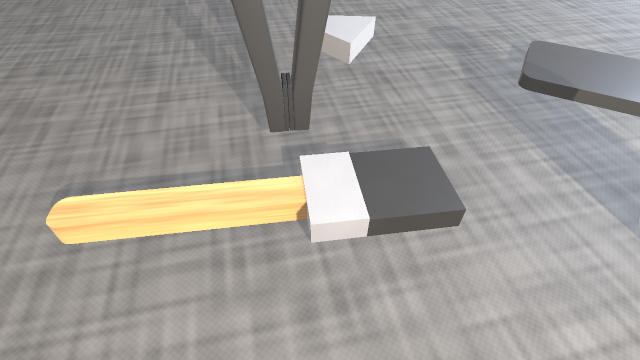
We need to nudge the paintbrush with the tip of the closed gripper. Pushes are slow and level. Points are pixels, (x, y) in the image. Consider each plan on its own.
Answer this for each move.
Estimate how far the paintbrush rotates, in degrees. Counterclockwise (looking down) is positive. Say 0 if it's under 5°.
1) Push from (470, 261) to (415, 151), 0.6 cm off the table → 29
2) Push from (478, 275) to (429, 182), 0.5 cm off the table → 16
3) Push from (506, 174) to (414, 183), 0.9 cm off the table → 0
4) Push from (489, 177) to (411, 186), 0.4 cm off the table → 0
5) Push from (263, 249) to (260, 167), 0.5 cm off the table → -28
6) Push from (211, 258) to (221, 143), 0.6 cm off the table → -39
